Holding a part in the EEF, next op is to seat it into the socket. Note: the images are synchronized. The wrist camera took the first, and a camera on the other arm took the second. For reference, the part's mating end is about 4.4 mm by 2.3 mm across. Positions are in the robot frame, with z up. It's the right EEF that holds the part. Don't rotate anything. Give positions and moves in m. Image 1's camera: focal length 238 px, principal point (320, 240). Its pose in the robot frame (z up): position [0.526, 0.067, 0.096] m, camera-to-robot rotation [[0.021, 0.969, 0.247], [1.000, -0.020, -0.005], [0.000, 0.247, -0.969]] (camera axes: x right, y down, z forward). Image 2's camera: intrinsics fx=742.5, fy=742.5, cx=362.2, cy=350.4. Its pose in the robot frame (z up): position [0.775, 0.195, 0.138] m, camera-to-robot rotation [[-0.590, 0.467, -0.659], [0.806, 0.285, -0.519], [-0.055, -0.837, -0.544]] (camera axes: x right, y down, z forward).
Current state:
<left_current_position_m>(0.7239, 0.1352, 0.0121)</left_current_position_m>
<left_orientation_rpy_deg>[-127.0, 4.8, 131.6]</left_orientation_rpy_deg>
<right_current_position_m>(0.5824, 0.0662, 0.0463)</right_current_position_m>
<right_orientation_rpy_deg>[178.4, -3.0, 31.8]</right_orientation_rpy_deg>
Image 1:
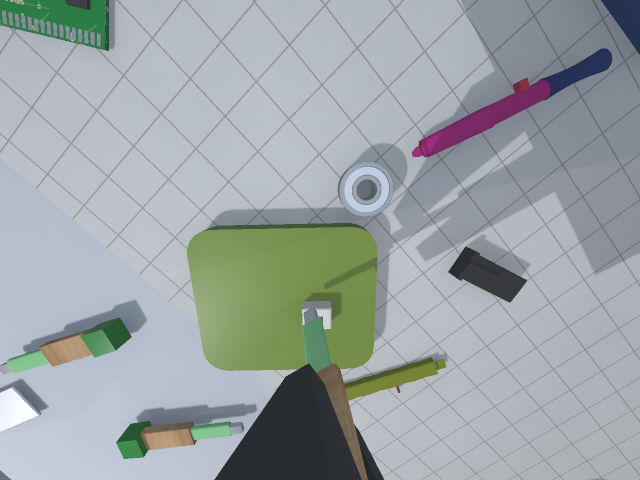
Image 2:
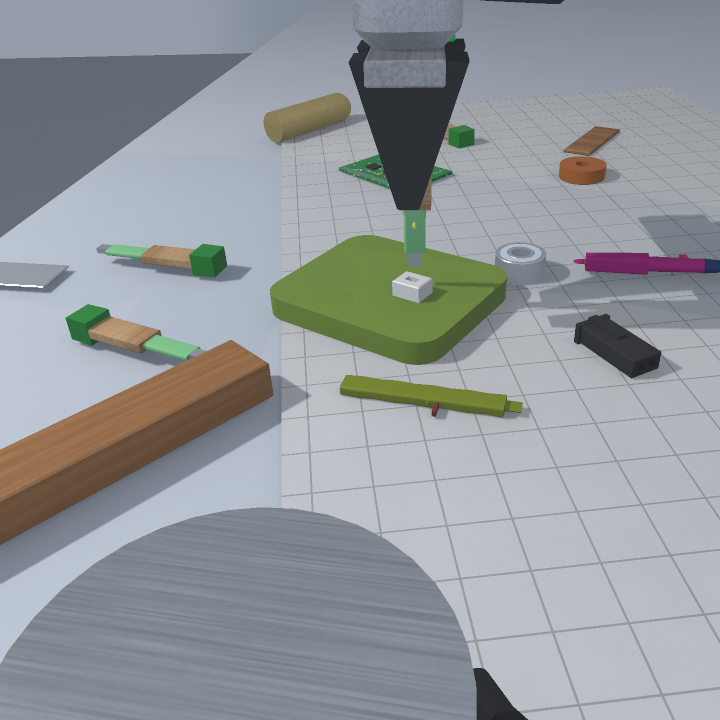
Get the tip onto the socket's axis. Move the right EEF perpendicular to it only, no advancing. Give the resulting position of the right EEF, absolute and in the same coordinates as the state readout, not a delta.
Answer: (0.5879, 0.0685, 0.0463)
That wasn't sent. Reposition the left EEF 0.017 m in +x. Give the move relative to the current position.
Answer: (0.0170, 0.0000, 0.0000)
